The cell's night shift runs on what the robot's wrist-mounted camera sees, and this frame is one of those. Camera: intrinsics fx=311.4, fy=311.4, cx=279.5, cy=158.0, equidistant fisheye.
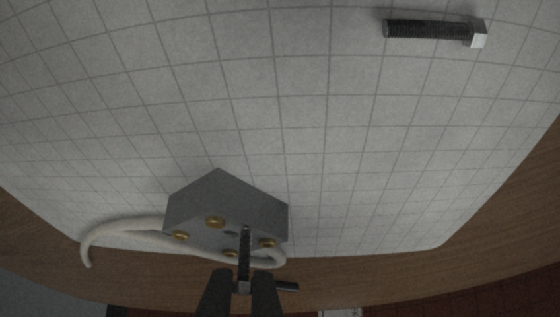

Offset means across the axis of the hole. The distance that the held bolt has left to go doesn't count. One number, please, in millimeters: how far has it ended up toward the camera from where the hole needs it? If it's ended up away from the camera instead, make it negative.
+9.3 mm
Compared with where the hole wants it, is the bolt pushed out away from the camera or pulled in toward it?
Pulled in
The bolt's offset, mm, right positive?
5.8 mm
